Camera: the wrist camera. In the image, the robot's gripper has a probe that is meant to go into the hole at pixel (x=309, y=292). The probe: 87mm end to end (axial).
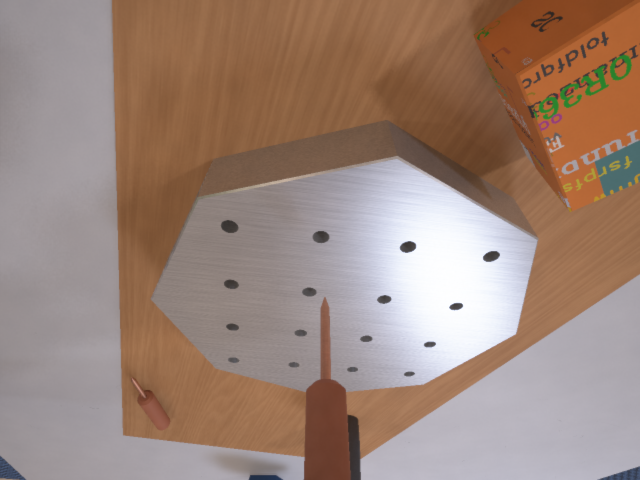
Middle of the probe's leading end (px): (324, 297)
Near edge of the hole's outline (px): (309, 287)
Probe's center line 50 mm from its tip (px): (326, 459)
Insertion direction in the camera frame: [0.01, -0.69, 0.73]
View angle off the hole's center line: 52°
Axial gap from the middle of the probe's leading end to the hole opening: 15 mm
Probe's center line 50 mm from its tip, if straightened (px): (325, 459)
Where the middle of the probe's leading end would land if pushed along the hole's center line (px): (324, 264)
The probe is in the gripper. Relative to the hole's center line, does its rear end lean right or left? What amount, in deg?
0°
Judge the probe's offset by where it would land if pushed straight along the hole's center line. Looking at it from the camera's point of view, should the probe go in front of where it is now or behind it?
behind
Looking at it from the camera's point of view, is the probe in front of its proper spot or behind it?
front
